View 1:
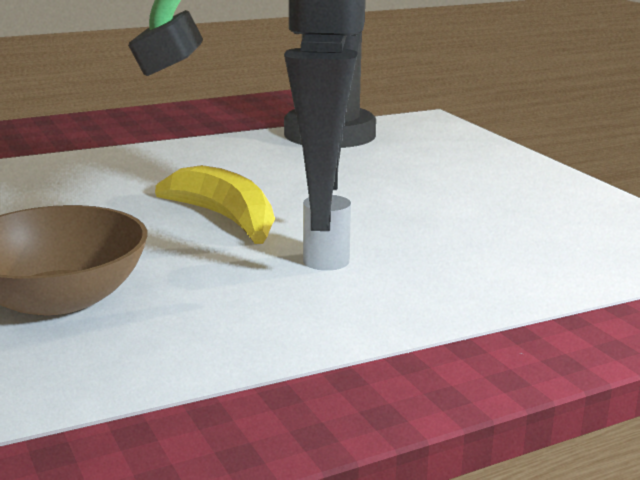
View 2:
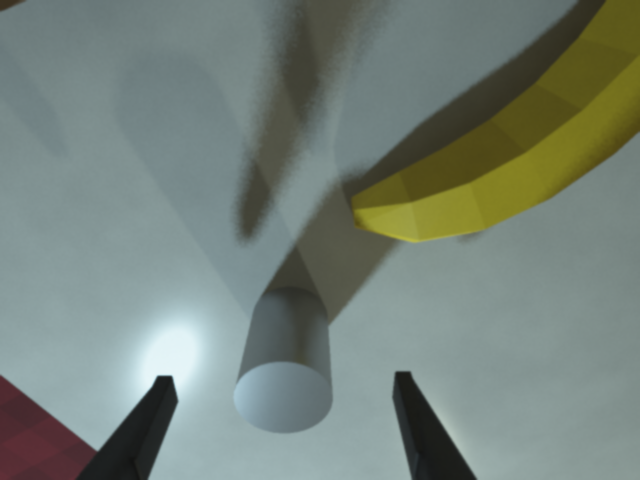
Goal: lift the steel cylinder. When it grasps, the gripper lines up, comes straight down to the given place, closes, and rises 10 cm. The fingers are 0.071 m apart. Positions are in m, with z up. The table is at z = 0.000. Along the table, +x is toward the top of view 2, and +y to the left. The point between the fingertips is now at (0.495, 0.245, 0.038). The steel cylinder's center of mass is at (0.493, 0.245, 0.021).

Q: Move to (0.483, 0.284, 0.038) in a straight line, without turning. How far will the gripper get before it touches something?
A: About 0.022 m
